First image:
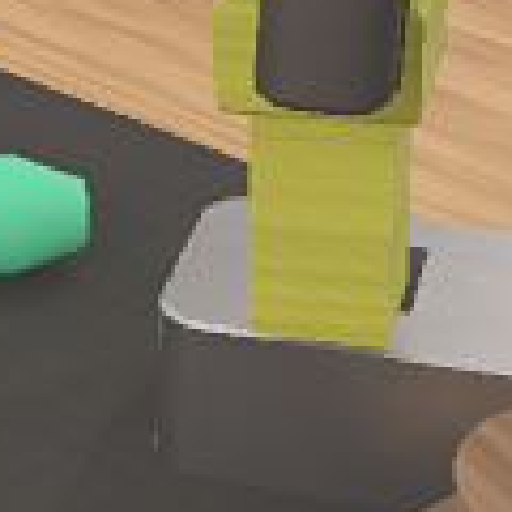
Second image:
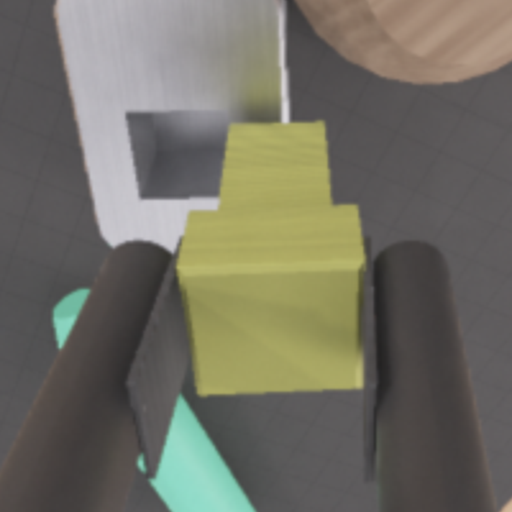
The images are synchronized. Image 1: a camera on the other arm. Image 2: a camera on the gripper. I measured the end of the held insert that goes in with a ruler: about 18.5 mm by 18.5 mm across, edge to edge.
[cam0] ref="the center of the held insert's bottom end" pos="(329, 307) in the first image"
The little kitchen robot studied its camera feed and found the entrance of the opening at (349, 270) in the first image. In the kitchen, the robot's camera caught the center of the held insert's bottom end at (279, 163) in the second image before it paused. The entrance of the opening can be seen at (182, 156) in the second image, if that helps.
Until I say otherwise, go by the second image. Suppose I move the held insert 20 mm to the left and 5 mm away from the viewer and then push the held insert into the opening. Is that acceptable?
No. Tilt the held insert's rear end 3° toward the viewer, pivoting on its leading end. Then make that move, and guide it straight in.
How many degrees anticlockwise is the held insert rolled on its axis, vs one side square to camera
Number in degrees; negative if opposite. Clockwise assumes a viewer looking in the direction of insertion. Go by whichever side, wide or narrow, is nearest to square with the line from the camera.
4
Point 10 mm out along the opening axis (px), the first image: (354, 210)
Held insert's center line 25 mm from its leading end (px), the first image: (332, 143)
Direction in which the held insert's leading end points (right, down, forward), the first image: [0.08, 0.89, 0.45]
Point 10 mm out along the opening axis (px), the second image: (175, 179)
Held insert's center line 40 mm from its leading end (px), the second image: (276, 294)
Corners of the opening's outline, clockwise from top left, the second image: (124, 111), (227, 109), (235, 197), (139, 200)
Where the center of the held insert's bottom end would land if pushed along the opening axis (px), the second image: (279, 153)
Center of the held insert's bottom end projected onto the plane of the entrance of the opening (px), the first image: (327, 337)
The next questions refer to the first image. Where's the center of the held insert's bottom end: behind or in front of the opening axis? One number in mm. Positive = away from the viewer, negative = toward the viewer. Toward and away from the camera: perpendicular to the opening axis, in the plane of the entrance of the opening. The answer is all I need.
-20
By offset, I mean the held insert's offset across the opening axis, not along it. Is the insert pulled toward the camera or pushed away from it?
pulled
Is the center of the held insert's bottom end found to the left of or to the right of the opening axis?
Left
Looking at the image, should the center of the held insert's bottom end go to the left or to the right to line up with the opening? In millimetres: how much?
Right, 2 mm
